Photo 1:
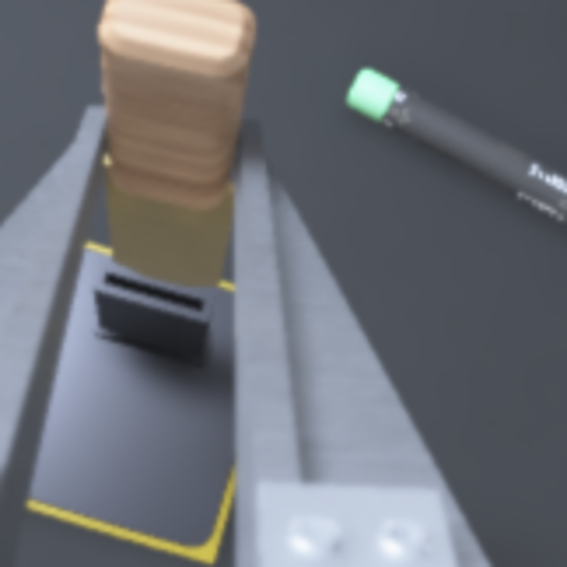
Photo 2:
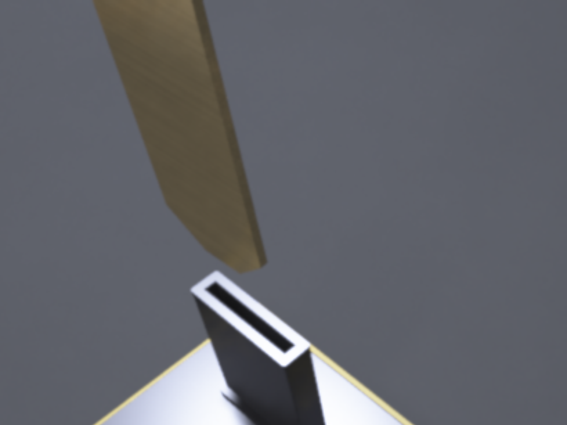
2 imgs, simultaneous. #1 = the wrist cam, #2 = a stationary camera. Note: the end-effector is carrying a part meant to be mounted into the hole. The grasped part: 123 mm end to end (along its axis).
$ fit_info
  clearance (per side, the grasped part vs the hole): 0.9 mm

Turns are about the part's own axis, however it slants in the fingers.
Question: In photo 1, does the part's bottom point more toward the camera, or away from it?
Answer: away
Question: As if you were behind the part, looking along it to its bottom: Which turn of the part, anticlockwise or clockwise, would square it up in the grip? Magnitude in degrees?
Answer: anticlockwise, 8.8°
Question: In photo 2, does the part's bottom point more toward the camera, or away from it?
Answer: away
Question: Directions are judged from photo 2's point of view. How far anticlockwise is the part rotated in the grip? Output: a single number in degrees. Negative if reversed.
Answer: -8.8
